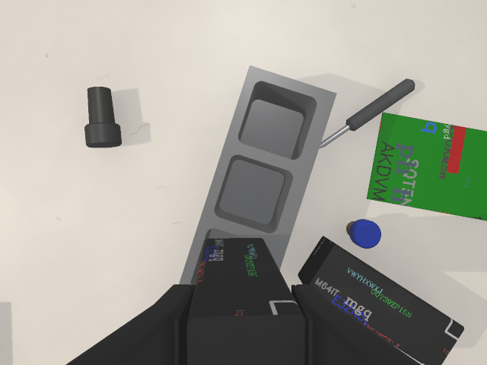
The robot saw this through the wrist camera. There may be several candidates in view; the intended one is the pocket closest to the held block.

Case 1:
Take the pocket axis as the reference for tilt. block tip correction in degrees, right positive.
3.6
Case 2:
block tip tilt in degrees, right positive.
-3.6
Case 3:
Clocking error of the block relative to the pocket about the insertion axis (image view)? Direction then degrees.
CCW 17.9 deg
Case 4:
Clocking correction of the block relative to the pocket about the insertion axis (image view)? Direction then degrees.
CW 17.9 deg
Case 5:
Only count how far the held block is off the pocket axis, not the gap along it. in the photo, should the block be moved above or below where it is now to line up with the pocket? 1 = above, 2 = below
2
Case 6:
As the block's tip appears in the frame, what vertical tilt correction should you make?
Tip tilted down
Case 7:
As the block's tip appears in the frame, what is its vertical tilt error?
Tip tilted up
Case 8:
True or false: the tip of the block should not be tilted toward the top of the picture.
True
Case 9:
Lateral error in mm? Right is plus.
2.6 mm
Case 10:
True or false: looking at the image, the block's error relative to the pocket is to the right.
True
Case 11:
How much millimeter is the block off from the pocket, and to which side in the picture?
2.6 mm to the right
